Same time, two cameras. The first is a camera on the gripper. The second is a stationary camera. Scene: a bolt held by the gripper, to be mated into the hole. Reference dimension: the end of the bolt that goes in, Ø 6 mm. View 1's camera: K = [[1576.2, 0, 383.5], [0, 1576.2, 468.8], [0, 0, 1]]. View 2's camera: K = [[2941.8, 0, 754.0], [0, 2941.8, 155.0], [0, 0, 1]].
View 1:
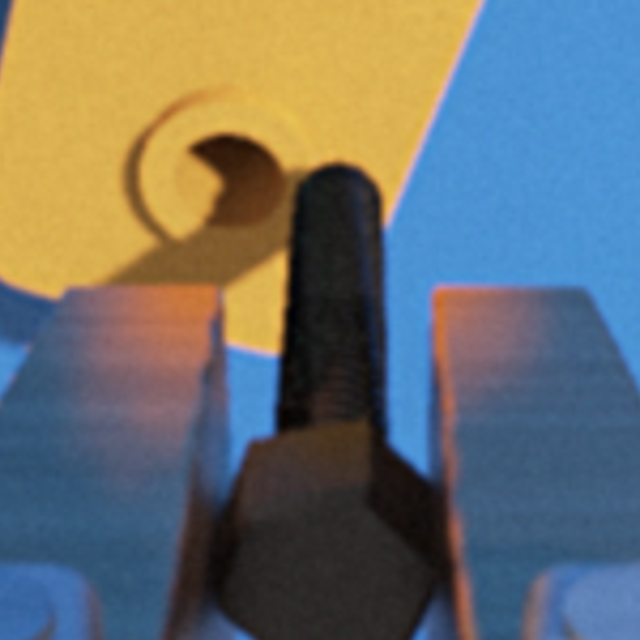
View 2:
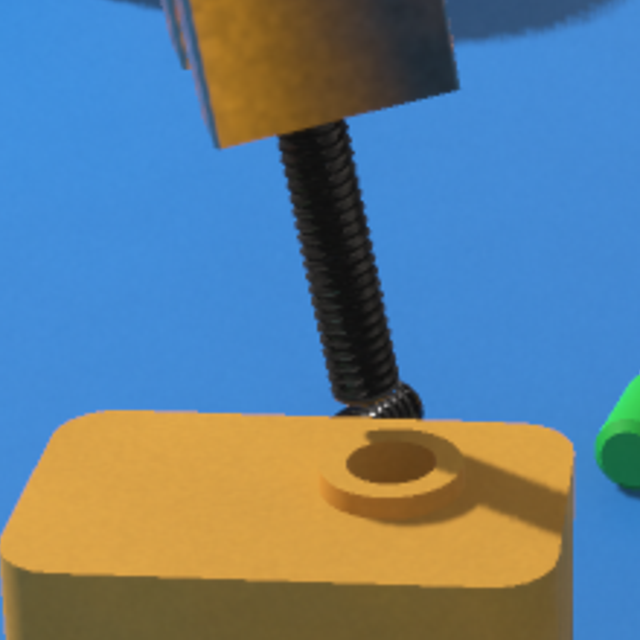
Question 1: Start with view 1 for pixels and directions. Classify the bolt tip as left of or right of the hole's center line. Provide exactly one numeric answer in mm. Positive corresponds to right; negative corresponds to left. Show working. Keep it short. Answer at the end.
Tip at x=337, y=201, hole at x=229, y=181
Gap along the axis ≈ 3.2 mm
Pushed straight in, it lands at x=338, y=174
Its miss has a component of 107.6 px right
Scale that way ≈ 15.09 px/mm
Offset = 107.6 / 15.09 = 7.1 mm
Answer: 7.1
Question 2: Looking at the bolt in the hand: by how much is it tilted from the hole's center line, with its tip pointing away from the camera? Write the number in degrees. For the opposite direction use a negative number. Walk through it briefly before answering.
Tip at x=337, y=201
30 mm back along its center line: x=330, y=445
If it were straight, that would be at x=336, y=524
The difference has a component of 72.7 px toward the camera
At about 14.74 px/mm, that's 72.7 / 14.74 = 4.9 mm
Its tail end leans asin(4.9 / 30) = 9° that way, so its tip points away from the camera
Answer: 9
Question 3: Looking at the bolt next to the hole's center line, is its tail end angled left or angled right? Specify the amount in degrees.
1° left
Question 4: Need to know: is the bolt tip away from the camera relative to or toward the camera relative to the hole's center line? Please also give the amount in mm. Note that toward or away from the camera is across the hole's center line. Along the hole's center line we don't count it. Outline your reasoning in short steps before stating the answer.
View 1: tip at x=337, y=201, hole at x=229, y=181
View 2: tip at x=366, y=389, hole at x=391, y=462
Let g be the gap along the axis, d the offset away from view 1's camera, and s the offset to the right in view 1
s ≈ 7.1 mm
In view 1 it looks 0.4 mm out along the axis: 0.53 g + 0.84 d - 0.05 s = 0.4
In view 2 it looks 6.1 mm out along the axis: 0.88 g + 0.06 d + 0.47 s = 6.1
Solving: g = 3.2 mm, d = -1.1 mm
Answer: 1.1 mm toward
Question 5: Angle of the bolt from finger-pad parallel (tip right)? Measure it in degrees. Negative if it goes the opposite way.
0
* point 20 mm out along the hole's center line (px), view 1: x=211, y=370
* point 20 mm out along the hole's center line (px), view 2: x=387, y=240
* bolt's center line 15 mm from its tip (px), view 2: x=333, y=231
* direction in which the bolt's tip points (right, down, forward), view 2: [0.13, 0.89, 0.43]
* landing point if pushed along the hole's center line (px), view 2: x=367, y=423
